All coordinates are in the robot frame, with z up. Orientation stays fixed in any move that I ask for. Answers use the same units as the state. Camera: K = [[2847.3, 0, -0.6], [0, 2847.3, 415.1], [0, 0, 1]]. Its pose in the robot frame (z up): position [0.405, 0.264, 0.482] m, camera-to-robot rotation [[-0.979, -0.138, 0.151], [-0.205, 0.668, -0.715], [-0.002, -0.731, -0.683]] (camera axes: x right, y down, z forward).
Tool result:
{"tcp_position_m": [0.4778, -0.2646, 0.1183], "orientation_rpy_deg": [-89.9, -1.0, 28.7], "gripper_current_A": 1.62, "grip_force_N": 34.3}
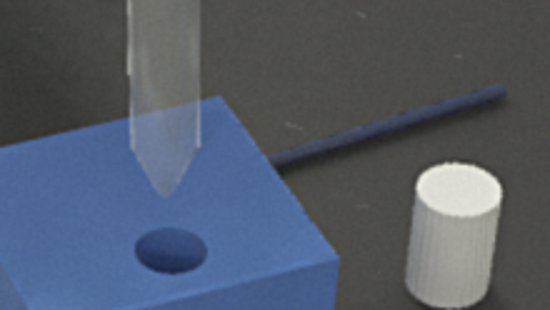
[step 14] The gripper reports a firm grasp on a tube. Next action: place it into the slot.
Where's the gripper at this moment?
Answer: [0.4778, -0.2646, 0.1183]
